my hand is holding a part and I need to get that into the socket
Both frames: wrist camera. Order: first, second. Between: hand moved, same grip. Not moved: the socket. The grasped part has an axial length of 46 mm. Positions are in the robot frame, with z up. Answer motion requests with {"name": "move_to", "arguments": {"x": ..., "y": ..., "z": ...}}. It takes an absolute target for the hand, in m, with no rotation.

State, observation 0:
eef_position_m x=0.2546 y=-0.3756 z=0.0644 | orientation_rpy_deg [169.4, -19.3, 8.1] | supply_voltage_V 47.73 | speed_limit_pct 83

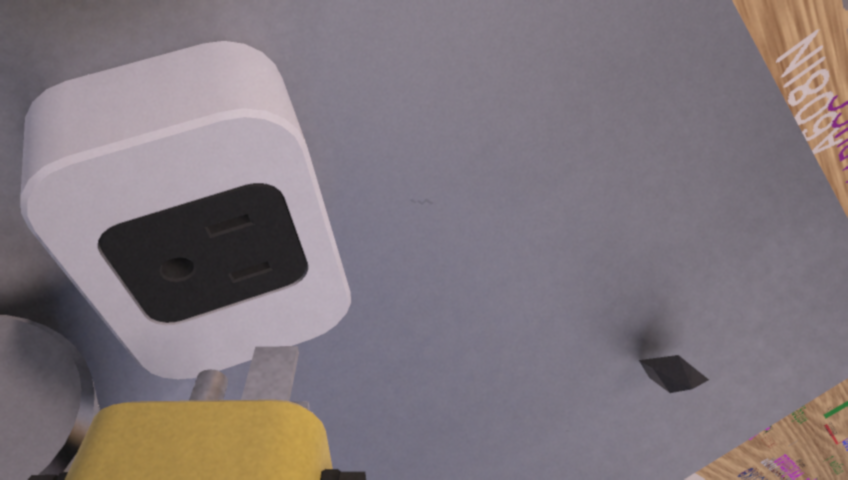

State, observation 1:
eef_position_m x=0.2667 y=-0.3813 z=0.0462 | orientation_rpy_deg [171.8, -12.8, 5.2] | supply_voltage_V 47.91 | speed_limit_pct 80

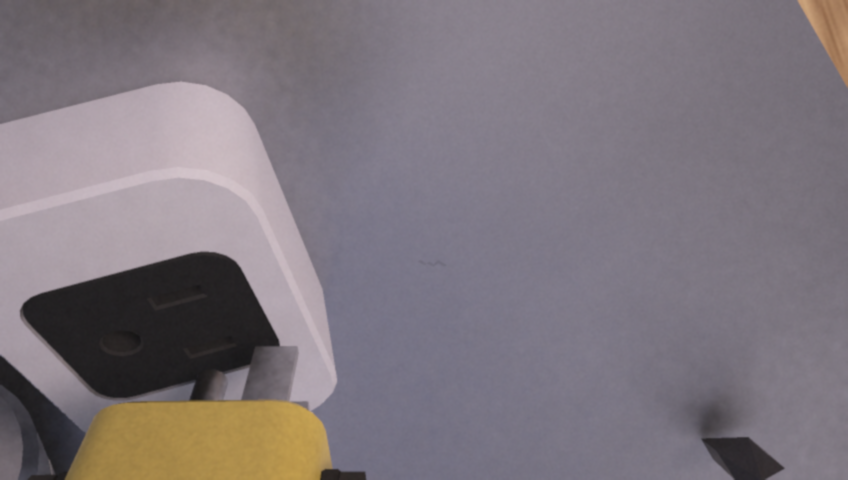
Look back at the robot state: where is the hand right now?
x=0.2667 y=-0.3813 z=0.0462
